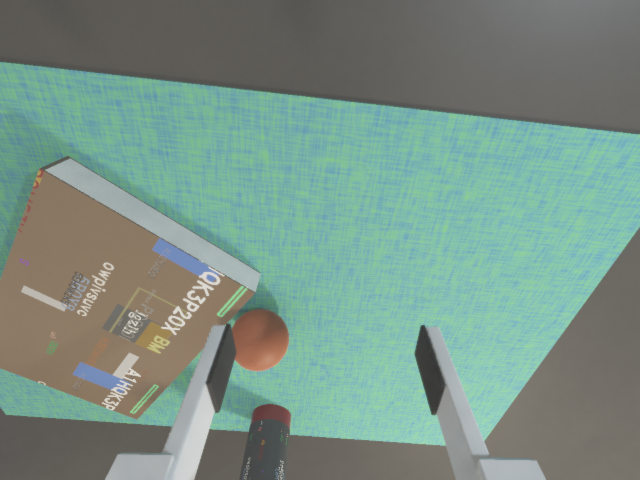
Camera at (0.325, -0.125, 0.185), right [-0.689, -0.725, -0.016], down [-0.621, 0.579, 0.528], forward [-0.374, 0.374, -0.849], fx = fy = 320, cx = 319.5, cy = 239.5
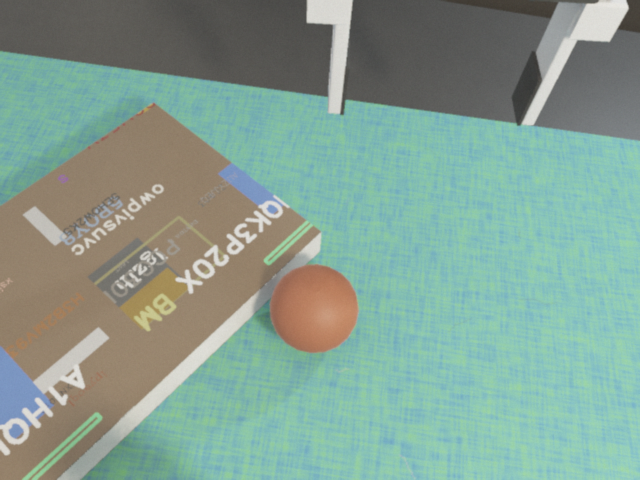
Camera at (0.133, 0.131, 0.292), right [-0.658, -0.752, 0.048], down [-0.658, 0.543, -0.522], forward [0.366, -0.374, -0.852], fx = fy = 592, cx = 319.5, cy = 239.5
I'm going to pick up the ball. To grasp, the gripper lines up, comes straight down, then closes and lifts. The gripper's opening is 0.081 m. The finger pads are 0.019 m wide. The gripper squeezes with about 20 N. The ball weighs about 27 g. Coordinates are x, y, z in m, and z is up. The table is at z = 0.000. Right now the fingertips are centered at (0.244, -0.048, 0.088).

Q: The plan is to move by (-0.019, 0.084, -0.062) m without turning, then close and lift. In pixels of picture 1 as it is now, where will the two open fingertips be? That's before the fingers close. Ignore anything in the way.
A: (202, 337) and (314, 338)

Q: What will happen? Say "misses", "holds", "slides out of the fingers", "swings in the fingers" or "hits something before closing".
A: holds

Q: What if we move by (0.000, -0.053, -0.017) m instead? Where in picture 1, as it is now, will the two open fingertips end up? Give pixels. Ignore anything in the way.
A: (321, 248) and (513, 249)

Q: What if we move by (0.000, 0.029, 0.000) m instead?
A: (196, 366) and (366, 367)
